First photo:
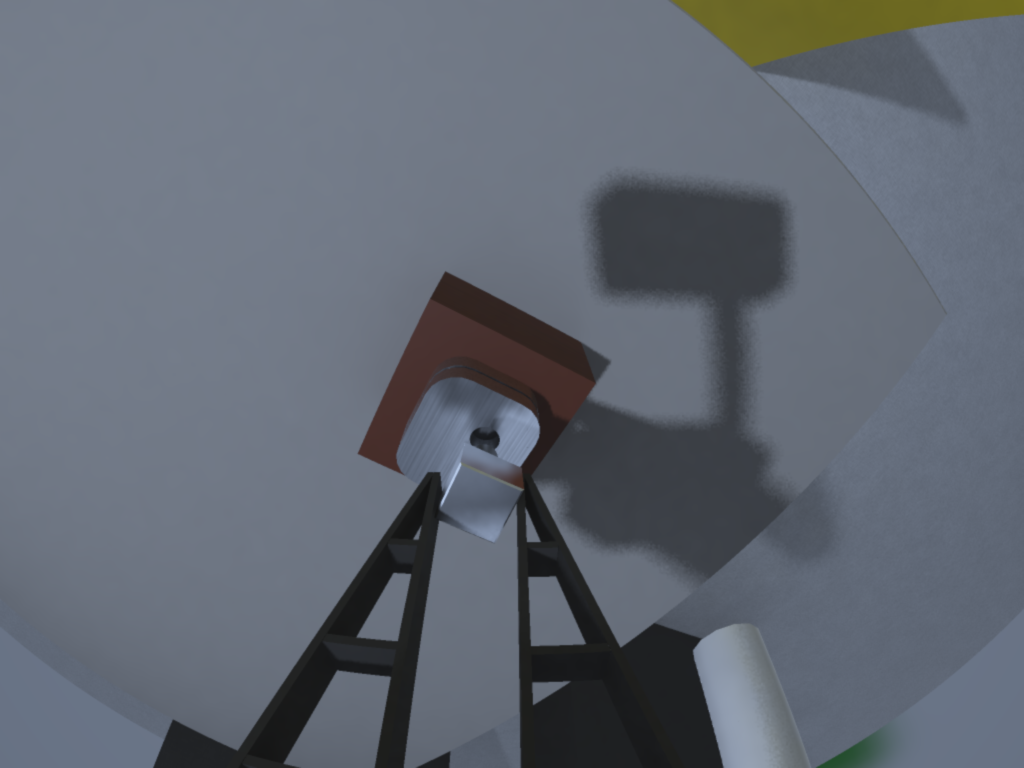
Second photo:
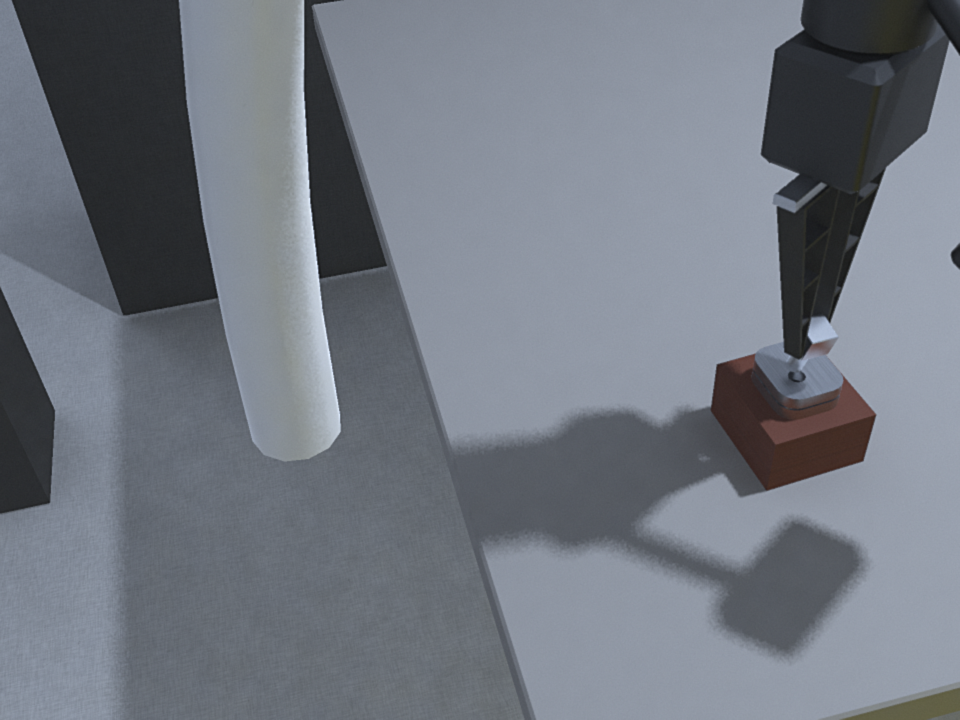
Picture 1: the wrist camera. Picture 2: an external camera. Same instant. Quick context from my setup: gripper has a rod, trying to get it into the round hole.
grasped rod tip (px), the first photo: (483, 458)
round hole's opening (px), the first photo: (484, 439)
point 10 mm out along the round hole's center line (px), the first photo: (483, 456)
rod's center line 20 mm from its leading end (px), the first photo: (480, 481)
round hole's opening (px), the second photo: (796, 376)
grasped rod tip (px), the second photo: (793, 365)
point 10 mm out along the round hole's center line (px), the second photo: (799, 363)
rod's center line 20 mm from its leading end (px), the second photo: (806, 345)
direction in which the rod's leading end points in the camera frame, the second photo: [-0.14, 0.58, 0.80]
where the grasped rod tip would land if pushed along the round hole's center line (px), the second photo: (792, 373)
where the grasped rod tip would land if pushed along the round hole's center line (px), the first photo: (484, 447)
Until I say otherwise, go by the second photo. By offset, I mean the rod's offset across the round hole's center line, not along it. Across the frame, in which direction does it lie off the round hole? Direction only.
left
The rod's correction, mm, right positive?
3 mm
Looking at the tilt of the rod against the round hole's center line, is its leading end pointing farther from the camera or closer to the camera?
farther
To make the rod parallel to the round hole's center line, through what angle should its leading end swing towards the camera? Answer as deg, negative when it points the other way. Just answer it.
7
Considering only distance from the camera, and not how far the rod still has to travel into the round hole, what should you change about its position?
Move it closer to the camera
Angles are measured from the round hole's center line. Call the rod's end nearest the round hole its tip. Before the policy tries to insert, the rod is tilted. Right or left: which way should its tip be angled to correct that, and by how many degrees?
Right, 14 degrees
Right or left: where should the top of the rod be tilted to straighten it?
left
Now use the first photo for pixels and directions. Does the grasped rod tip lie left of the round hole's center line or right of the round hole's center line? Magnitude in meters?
0.000 m
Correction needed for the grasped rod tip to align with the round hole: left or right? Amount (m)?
0.000 m
